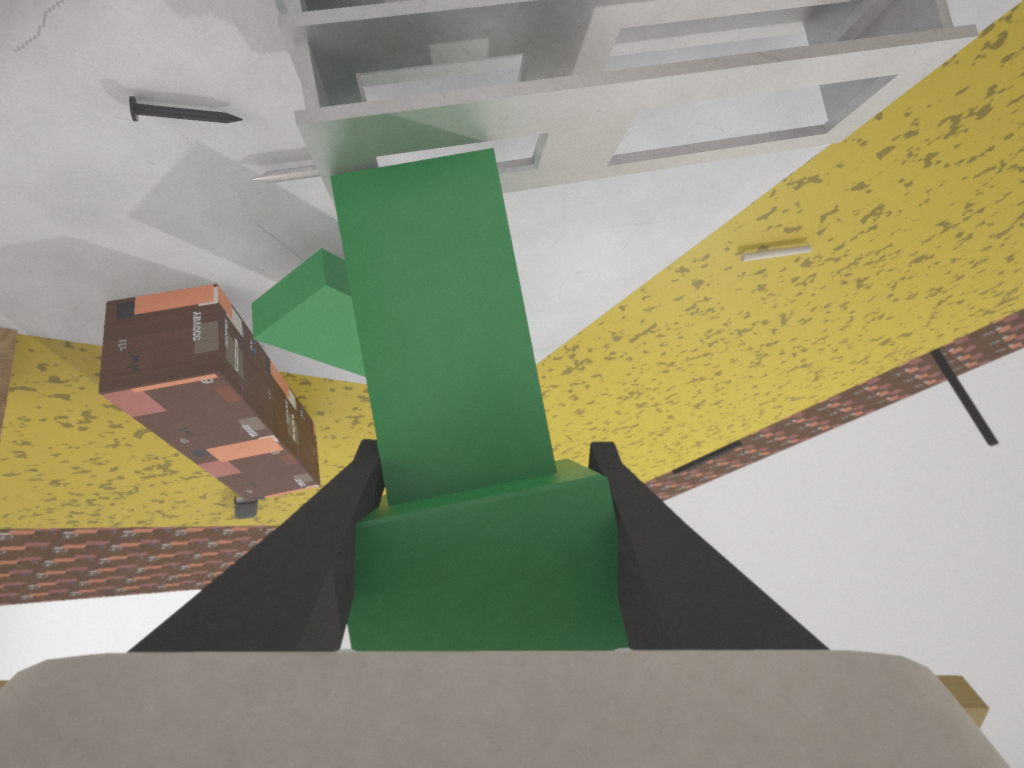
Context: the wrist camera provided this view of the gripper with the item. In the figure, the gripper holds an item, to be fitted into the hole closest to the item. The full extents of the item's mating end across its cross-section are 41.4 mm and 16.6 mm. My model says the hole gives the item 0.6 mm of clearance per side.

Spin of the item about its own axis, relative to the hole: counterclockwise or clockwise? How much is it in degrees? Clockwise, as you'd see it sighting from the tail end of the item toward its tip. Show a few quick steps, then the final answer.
Across its tip, its midline runs from (338, 188) to (493, 162)
Matched to the hole, that would run from (337, 186) to (493, 165)
So it's rolled about 5° counterclockwise
So: Counterclockwise, 5°
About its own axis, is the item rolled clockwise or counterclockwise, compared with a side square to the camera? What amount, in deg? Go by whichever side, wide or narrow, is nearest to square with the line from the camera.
Counterclockwise, 3°
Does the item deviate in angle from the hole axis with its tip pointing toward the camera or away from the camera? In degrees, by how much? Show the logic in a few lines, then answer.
If it were straight, the item would be seen about 65° from end-on
It's seen about 66° from end-on
Its tail end leans 66 - 65 = 1° away from the camera, so its tip points toward the camera
So: Toward, 1°
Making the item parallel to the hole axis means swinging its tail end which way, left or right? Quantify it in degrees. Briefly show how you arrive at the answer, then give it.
Tip at (416, 175)
50 mm back along its center line: (451, 360)
If it were straight, that would be at (452, 359)
The difference has a component of 2.1 px left
At about 3.88 px/mm, that's 2.1 / 3.88 = 0.5 mm
Its tail end leans asin(0.5 / 50) = 1° that way, so its tip points right
So: Right, 1°
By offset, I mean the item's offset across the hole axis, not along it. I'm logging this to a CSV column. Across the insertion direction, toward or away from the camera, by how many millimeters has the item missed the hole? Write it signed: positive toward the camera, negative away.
-1.0
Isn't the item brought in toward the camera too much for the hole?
No
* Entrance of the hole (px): (461, 163)
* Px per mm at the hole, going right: 3.8
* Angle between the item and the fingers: 63°
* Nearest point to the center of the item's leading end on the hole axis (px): (461, 165)
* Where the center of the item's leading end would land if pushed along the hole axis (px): (416, 173)
